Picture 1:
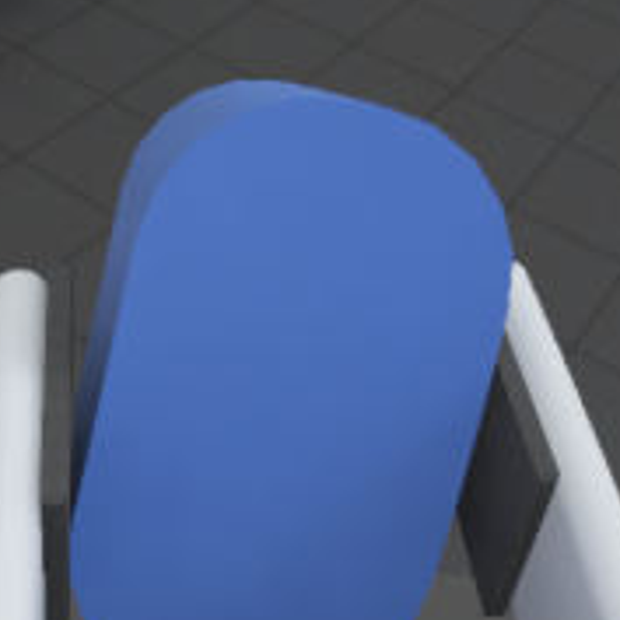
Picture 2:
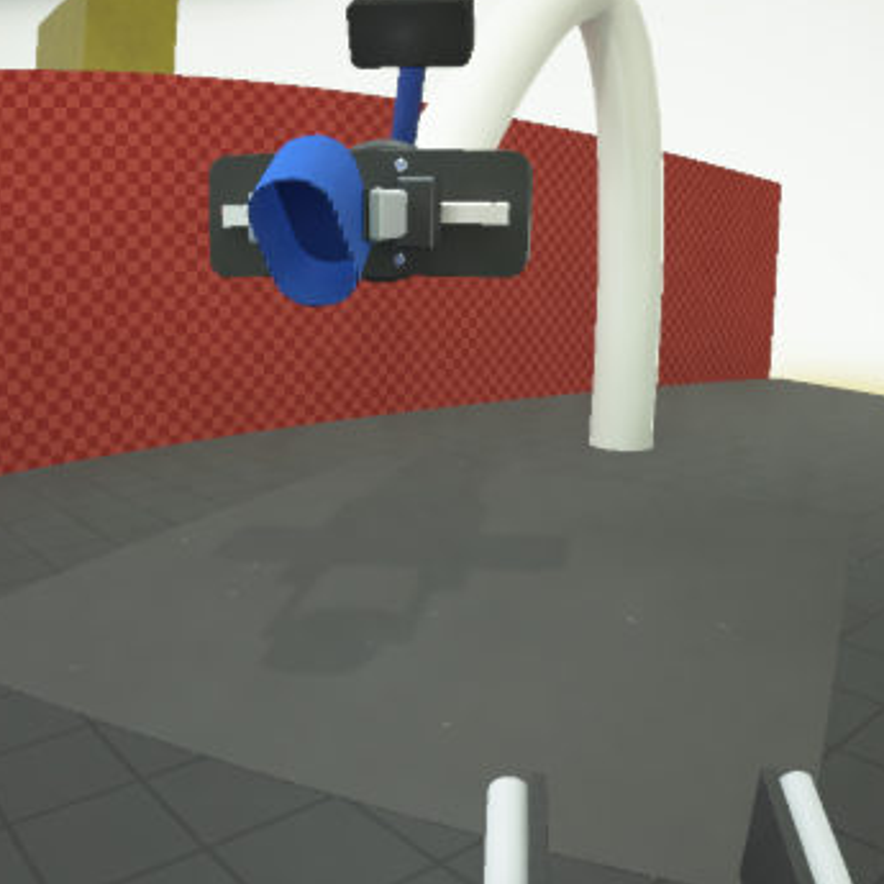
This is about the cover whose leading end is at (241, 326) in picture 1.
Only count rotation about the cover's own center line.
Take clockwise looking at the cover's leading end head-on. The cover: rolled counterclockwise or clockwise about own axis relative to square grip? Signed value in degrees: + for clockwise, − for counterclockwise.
-11.7

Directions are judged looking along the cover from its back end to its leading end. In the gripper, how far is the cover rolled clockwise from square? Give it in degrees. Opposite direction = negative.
+11.7

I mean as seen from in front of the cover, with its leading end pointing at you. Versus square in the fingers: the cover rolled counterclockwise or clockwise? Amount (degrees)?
11.7° counterclockwise

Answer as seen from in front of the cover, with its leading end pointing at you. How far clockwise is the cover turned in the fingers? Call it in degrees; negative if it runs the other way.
-11.7

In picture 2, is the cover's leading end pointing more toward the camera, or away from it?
Toward
